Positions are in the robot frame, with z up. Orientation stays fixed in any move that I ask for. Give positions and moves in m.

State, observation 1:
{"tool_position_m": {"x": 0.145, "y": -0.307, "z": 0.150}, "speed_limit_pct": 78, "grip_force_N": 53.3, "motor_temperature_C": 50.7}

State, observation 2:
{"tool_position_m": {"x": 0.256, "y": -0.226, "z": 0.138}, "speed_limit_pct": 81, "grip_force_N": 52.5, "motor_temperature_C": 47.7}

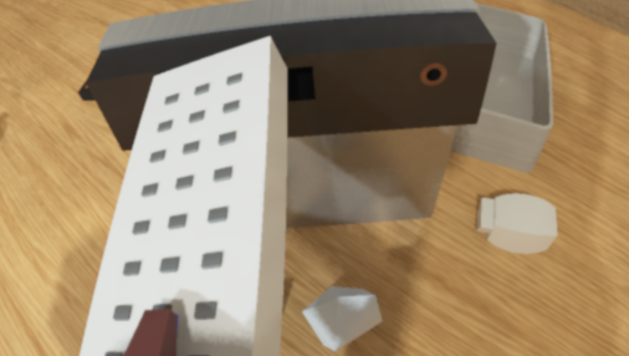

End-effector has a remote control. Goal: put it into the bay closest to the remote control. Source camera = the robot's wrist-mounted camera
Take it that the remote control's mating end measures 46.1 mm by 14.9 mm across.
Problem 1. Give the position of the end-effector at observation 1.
{"x": 0.145, "y": -0.307, "z": 0.150}
